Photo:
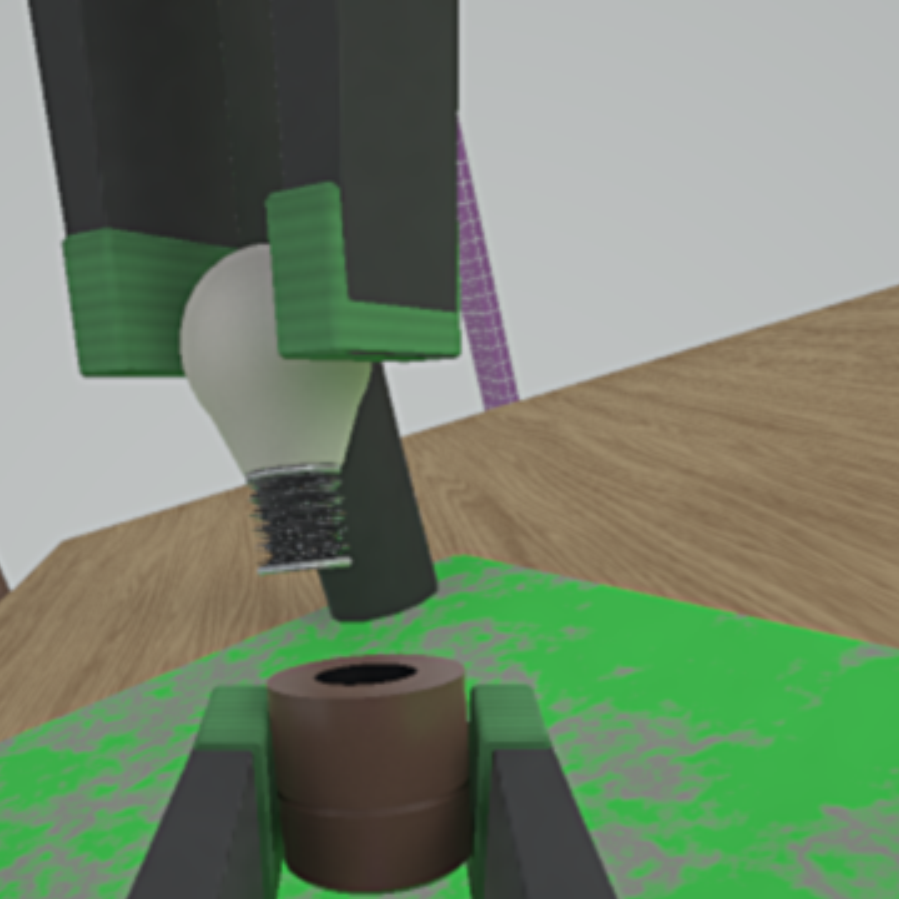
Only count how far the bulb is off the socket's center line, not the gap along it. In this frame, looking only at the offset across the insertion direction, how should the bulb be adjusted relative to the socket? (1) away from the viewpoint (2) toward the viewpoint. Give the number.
2
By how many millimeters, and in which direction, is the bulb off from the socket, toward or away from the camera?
5.2 mm away from the camera
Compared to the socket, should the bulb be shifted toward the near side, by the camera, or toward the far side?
Toward the near side, 5.2 mm.
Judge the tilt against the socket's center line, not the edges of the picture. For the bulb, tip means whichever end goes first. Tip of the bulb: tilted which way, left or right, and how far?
2° to the right
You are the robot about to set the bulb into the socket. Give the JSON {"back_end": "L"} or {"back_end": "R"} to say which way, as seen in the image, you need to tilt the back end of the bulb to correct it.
{"back_end": "R"}
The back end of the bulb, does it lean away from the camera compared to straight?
Yes
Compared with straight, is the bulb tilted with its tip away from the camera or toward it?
It's tilted with its tip toward the camera.
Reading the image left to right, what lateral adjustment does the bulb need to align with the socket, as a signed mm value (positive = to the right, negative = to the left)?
+6.4 mm
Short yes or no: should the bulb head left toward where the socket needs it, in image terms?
No
